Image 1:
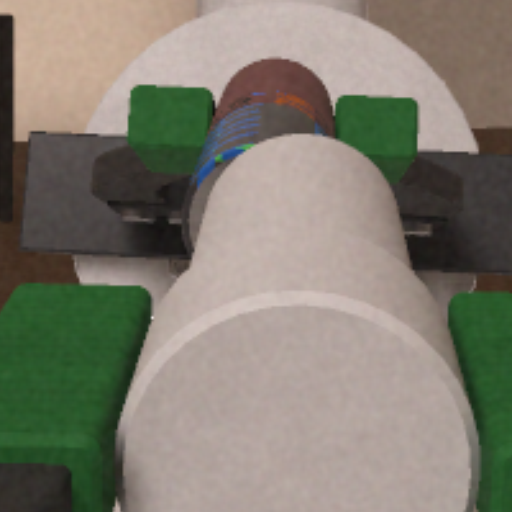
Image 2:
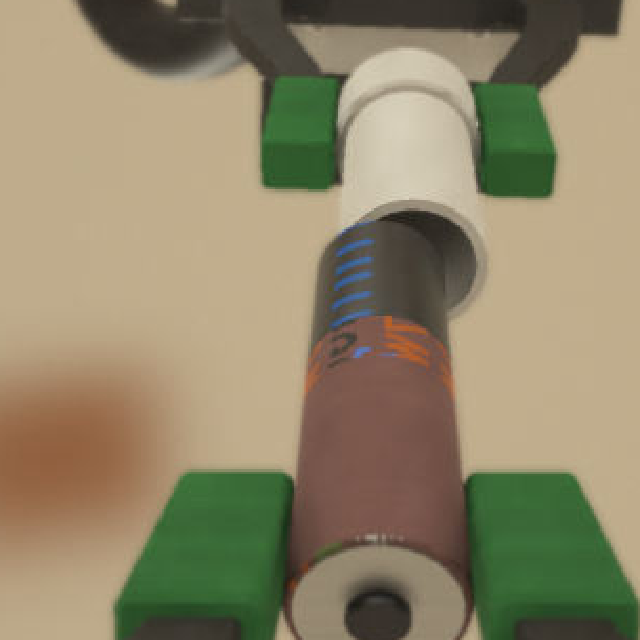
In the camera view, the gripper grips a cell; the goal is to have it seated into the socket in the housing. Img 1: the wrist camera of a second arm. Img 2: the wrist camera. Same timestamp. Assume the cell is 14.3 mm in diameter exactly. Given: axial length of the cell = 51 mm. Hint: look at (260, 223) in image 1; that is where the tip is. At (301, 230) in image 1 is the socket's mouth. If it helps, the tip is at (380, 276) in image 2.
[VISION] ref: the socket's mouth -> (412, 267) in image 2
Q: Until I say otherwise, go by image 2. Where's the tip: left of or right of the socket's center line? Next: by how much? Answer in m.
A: 0.0037 m left

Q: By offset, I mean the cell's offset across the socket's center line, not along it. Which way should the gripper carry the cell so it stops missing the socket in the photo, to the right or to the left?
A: It should carry it to the right.

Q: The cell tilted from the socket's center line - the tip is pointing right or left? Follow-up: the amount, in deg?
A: 0 deg

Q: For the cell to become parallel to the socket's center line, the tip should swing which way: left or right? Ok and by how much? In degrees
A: 0 deg

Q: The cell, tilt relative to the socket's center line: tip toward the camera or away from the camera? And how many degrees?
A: 1 deg away

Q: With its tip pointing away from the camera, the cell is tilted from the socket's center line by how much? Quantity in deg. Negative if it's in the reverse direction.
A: +1
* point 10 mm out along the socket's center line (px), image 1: (302, 200)
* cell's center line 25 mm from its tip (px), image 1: (269, 159)
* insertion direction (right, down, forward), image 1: [0.00, 0.15, -0.99]
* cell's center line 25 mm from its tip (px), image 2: (379, 409)
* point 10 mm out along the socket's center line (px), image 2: (414, 314)
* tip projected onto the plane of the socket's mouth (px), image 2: (380, 265)
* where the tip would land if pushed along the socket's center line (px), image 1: (259, 231)
